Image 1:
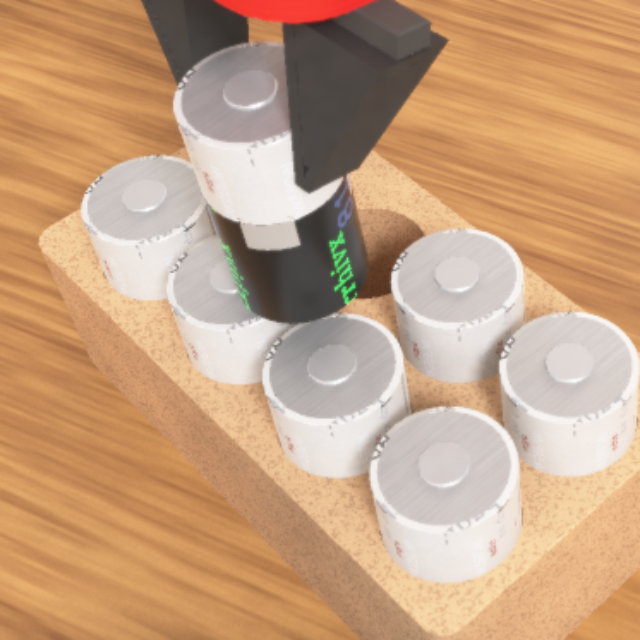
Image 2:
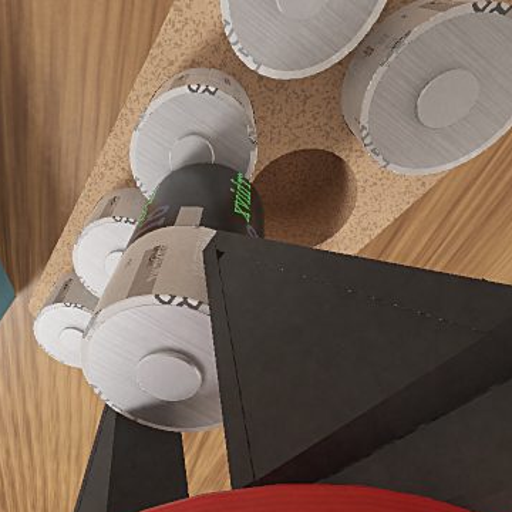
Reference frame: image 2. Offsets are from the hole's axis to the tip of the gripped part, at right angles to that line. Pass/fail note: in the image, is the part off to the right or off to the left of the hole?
Off to the left

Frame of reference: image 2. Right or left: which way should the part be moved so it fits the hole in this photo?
right

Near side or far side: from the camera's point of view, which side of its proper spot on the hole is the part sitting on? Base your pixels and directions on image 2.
Near side

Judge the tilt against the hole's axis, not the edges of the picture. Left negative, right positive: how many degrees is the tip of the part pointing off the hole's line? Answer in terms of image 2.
2°

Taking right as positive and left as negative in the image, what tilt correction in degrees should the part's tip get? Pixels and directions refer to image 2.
-2°
